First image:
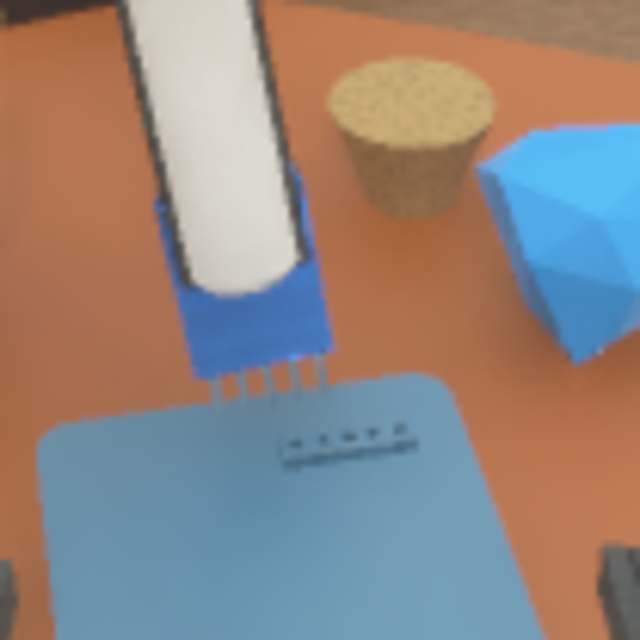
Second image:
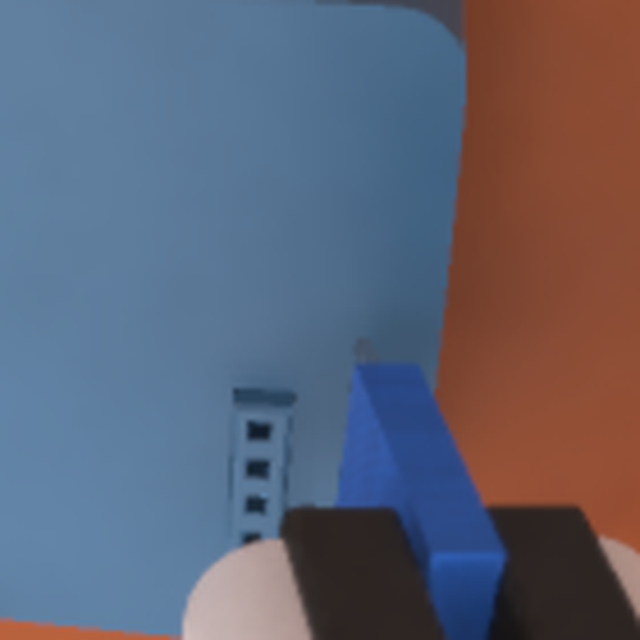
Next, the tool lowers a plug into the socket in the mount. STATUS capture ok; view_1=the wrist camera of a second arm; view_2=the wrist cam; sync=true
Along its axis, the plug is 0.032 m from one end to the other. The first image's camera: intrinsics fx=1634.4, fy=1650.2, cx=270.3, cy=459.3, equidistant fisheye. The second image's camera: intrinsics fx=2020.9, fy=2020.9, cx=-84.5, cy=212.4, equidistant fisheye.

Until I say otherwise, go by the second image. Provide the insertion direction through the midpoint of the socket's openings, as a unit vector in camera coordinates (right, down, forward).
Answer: [0.22, -0.49, 0.84]
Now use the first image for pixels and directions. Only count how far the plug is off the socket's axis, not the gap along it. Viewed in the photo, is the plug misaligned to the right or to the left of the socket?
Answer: Left
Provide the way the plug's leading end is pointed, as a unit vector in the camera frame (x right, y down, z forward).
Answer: [0.18, 0.82, 0.53]
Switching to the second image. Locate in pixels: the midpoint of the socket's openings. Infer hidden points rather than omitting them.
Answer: (255, 506)
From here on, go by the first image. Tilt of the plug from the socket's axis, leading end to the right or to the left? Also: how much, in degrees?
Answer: right, 9 degrees
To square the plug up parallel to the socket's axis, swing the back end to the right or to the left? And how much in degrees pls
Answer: right, 9 degrees
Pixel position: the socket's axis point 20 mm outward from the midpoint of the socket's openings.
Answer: (347, 316)
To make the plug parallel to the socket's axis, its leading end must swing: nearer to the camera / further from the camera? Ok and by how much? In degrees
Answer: further, 11 degrees
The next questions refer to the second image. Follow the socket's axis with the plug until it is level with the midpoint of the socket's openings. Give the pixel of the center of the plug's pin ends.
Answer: (352, 421)
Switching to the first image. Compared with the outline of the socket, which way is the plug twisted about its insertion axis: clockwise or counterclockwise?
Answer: It's twisted clockwise.
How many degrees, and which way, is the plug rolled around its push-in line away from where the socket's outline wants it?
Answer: 3° clockwise.
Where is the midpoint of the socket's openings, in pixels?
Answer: (347, 435)
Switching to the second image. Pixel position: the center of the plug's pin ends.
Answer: (351, 430)
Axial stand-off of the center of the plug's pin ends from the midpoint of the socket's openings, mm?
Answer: 1 mm
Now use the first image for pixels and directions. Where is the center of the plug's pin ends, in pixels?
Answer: (273, 403)
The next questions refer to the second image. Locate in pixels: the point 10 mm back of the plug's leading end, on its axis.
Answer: (377, 500)
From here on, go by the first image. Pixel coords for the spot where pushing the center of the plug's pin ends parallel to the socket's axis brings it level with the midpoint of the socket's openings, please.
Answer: (273, 410)
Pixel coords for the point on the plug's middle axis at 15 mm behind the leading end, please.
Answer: (252, 305)
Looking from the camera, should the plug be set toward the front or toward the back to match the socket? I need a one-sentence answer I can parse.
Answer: It should be set toward the front.
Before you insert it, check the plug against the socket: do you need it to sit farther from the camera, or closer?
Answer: Closer
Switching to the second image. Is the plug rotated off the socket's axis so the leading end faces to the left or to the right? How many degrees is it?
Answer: left, 12 degrees
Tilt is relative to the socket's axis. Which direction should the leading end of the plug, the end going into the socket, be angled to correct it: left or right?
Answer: right
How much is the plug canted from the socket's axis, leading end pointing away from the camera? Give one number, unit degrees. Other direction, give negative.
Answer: 7
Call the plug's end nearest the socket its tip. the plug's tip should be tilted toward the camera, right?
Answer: yes
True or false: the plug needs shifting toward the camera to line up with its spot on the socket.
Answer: False
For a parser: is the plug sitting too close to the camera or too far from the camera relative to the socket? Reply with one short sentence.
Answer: It is too close to the camera.
